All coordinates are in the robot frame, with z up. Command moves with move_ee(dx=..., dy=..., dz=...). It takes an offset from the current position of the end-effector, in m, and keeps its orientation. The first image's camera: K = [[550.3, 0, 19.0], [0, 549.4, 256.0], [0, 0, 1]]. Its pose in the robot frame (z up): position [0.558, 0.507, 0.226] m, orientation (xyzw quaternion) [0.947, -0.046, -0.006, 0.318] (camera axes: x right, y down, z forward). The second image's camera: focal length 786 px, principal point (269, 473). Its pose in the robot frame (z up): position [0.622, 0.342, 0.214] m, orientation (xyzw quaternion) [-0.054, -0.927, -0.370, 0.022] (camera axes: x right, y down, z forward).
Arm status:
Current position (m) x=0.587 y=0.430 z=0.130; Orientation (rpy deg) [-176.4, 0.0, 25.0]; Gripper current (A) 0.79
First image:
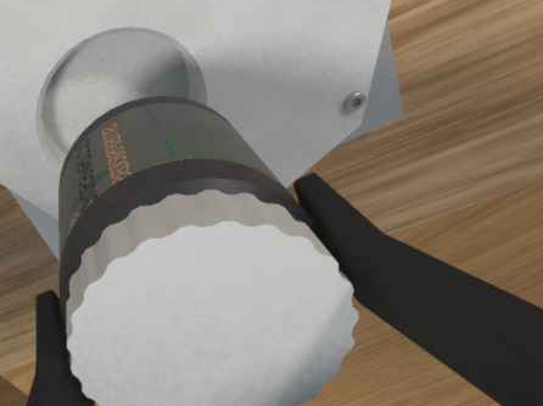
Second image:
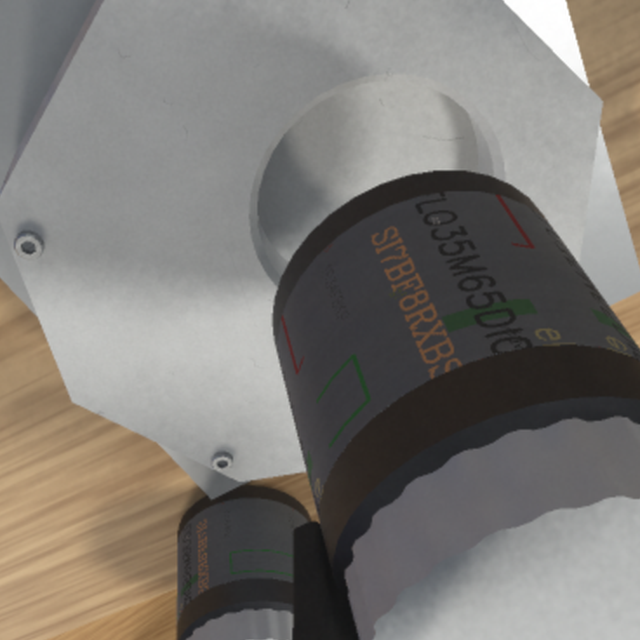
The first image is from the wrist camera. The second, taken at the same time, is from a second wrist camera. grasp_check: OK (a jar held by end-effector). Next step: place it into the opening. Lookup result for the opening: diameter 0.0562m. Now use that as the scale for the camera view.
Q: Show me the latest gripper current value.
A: 0.79 A
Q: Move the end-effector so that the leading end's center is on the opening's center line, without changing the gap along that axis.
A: move_ee(dx=-0.002, dy=0.003, dz=0.000)
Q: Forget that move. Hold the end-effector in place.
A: move_ee(dx=0.000, dy=0.000, dz=0.000)
